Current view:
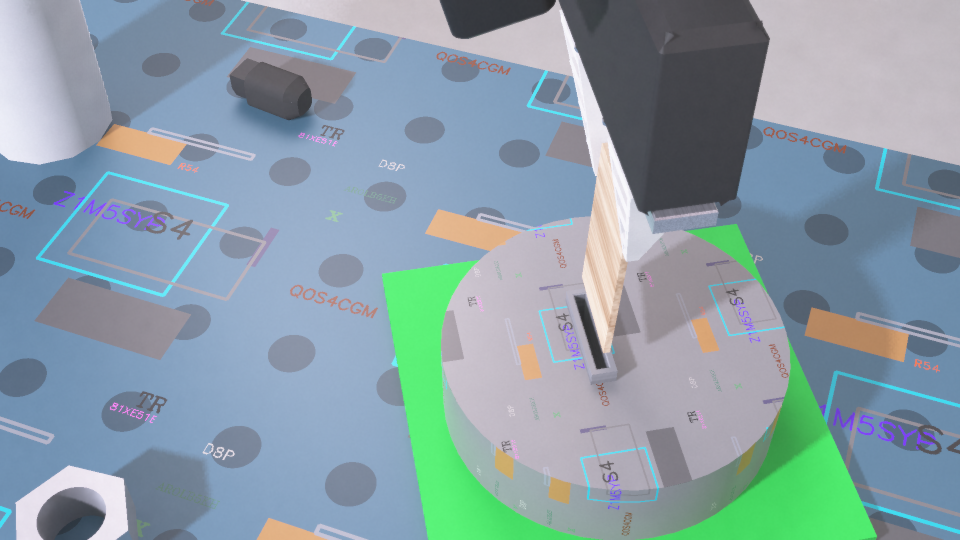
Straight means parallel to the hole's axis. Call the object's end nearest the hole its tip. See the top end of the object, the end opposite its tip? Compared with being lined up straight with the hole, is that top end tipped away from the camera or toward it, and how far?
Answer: Toward the camera, 7.2 degrees.

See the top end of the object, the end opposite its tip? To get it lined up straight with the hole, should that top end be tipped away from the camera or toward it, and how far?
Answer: Away from the camera, 7.2 degrees.

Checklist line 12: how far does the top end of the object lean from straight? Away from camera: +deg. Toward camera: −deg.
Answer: -7.2°

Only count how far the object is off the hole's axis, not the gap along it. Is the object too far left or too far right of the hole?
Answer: right

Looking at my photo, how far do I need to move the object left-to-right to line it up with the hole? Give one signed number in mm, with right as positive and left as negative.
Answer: -1 mm

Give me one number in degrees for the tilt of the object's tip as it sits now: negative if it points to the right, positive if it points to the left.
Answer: +2.1°

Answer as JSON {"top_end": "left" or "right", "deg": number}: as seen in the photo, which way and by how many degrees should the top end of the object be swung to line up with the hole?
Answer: {"top_end": "left", "deg": 2.1}

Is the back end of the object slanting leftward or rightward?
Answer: It slants rightward.
